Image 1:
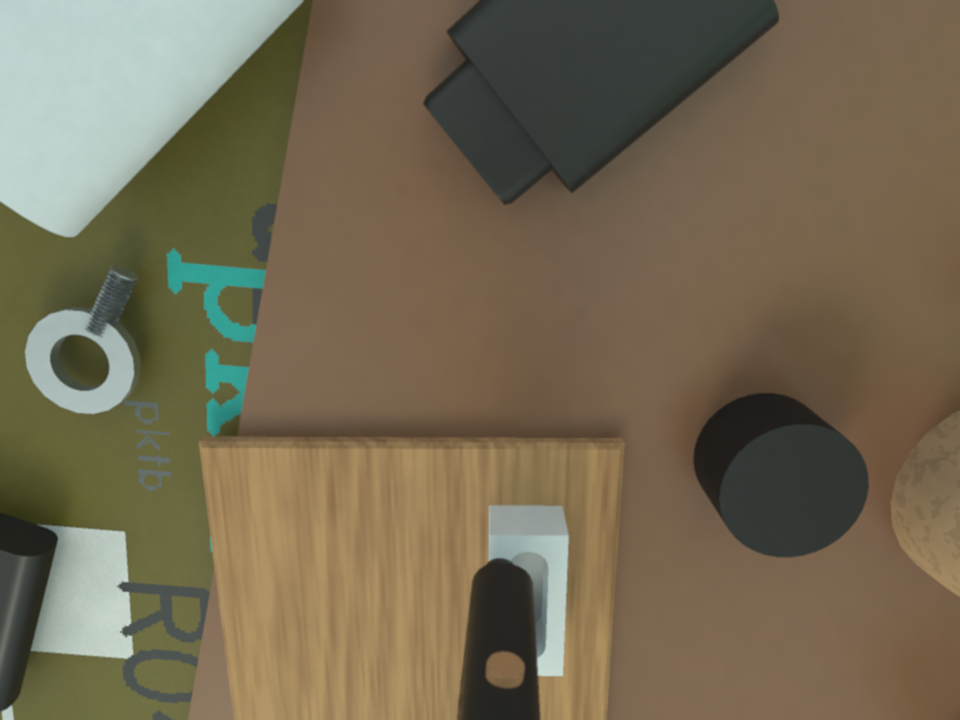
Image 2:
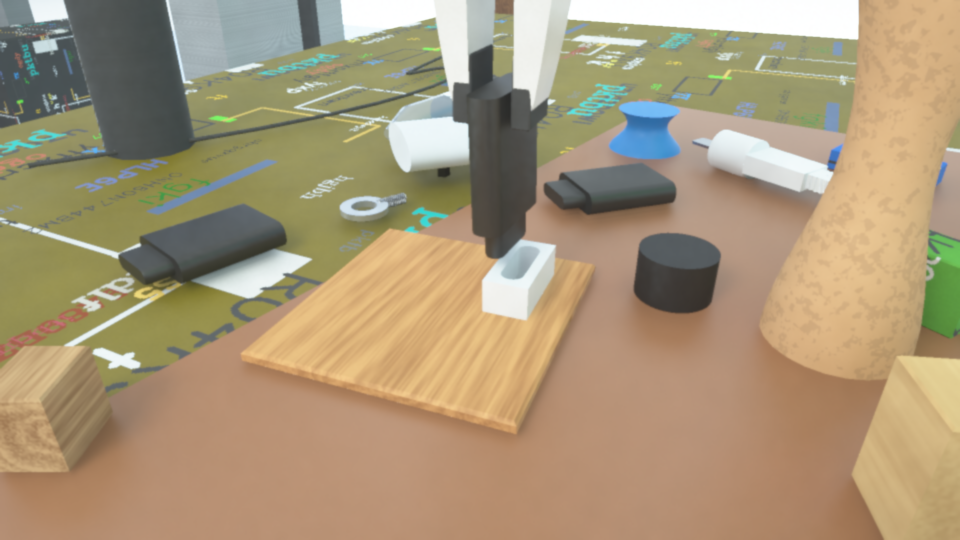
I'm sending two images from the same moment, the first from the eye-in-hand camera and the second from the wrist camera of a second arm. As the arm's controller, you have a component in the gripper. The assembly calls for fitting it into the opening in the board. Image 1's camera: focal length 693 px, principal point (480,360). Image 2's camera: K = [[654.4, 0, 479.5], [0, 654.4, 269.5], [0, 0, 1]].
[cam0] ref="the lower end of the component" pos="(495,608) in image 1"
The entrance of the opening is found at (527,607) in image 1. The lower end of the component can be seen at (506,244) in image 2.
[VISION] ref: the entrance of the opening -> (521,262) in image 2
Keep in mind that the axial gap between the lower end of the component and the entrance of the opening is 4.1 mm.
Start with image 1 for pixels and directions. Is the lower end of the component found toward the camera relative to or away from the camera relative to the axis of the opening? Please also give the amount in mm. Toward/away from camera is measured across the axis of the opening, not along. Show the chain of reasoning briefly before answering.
Image 1: tip at (495,608), opening at (527,607)
Image 2: tip at (506,244), opening at (521,262)
Let g be the gap along the axis, d the offset away from image 1's camera, and s the offset to the right in image 1
s ≈ -5.9 mm
In image 1 it looks -0.3 mm out along the axis: 0.59 g + 0.81 d + 0.03 s = -0.3
In image 2 it looks 5.7 mm out along the axis: 0.88 g - 0.46 d - 0.11 s = 5.7
Solving: g = 4.1 mm, d = -3.1 mm
Answer: 3.1 mm toward
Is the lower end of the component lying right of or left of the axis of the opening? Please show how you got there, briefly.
Tip at (495,608), opening at (527,607)
Gap along the axis ≈ 4.1 mm
Pushed straight in, it lands at (495,595)
Its miss has a component of 31.2 px left
Scale that way ≈ 5.25 px/mm
Offset = 31.2 / 5.25 = 5.9 mm
Answer: Left
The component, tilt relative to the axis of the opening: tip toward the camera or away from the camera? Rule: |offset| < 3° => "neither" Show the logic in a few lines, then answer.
Tip at (495,608)
20 mm back along its center line: (493,691)
If it were straight, that would be at (497,688)
The difference has a component of 2.0 px away from the camera
At about 5.26 px/mm, that's 2.0 / 5.26 = 0.4 mm
Its tail end leans asin(0.4 / 20) = 1° that way, so its tip points toward the camera
Answer: neither
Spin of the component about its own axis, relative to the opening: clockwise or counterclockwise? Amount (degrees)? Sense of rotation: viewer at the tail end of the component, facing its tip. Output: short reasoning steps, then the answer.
Across its tip, its midline runs from (479,606) to (511,610)
Matched to the opening, that would run from (479,608) to (511,609)
So it's rolled about 6° clockwise
Answer: 6° clockwise
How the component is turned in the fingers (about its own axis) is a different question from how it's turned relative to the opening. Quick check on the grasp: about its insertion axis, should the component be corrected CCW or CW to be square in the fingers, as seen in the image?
CCW
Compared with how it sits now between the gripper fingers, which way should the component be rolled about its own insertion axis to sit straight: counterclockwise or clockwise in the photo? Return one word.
counterclockwise
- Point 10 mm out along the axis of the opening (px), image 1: (530,643)
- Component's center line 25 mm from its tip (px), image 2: (505,172)
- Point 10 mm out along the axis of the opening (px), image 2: (522,234)
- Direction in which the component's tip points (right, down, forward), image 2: [0.03, 0.87, 0.49]
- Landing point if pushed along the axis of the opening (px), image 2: (505,255)
